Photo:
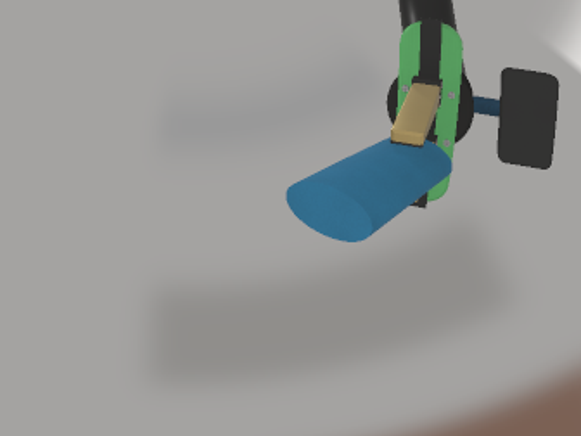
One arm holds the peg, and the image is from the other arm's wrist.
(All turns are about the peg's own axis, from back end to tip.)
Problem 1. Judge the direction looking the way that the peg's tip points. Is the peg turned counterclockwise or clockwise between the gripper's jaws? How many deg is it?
counterclockwise, 4°
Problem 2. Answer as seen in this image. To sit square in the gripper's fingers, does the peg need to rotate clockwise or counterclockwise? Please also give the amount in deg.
counterclockwise, 4°
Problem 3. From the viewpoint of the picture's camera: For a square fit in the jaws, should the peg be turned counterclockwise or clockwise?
counterclockwise
